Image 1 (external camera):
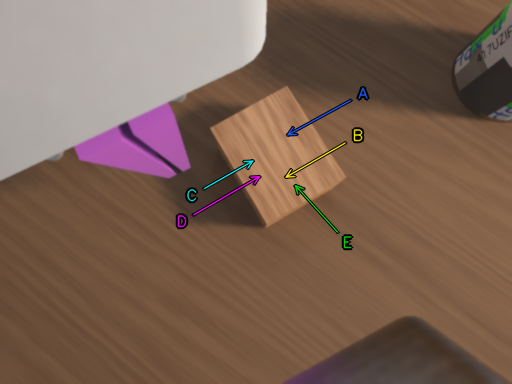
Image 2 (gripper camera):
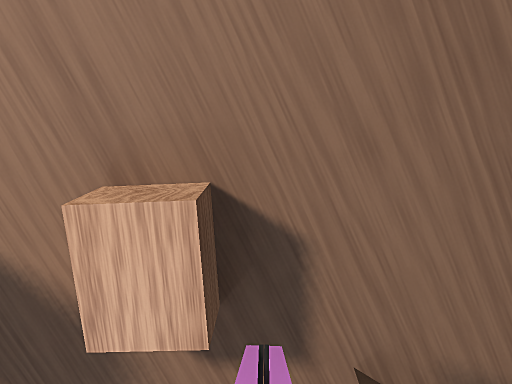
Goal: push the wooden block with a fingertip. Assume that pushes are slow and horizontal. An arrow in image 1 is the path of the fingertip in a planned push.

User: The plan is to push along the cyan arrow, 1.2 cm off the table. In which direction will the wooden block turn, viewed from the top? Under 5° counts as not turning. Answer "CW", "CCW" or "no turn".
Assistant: CW
